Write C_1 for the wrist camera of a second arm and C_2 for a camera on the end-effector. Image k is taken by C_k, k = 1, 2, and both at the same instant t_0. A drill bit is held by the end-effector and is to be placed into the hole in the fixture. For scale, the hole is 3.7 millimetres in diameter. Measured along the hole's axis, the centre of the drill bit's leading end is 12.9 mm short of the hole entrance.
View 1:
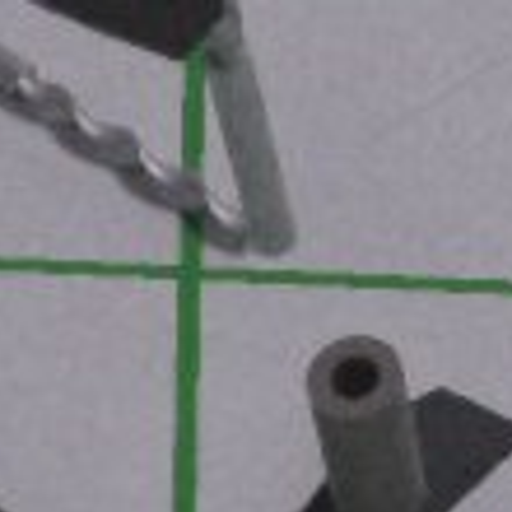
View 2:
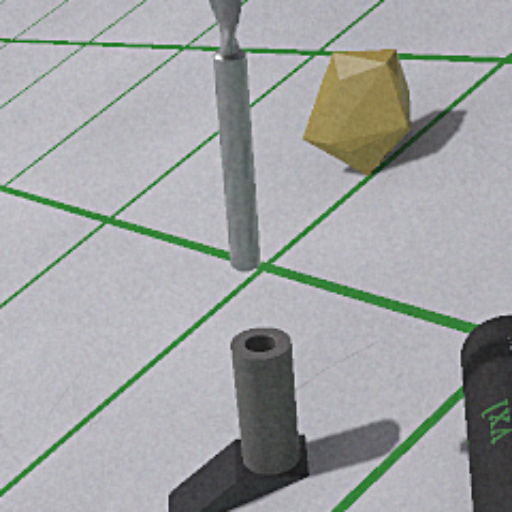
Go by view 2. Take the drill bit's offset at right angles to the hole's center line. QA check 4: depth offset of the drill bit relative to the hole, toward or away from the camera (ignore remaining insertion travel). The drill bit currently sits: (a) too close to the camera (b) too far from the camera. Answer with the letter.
a
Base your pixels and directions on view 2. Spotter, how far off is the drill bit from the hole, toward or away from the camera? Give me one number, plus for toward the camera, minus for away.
+5.3 mm
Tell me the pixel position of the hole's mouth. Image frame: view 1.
(354, 377)
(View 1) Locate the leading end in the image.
(275, 241)
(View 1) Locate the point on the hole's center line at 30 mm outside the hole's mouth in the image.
(301, 134)
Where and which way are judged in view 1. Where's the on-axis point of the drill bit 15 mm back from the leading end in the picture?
(242, 117)
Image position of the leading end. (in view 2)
(245, 266)
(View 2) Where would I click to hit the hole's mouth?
(261, 343)
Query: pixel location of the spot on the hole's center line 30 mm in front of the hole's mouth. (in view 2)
(237, 88)
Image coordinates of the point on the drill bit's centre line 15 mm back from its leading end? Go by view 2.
(235, 129)
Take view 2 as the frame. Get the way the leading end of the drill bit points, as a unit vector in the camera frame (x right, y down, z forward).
[0.02, 0.79, 0.61]
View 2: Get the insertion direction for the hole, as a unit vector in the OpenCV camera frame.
[0.03, 0.79, 0.61]
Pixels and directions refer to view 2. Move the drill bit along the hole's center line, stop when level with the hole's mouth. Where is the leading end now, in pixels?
(255, 368)
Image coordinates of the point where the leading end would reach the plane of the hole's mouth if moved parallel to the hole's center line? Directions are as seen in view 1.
(298, 340)
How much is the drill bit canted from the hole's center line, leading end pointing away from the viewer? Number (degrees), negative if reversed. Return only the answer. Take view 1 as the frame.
1
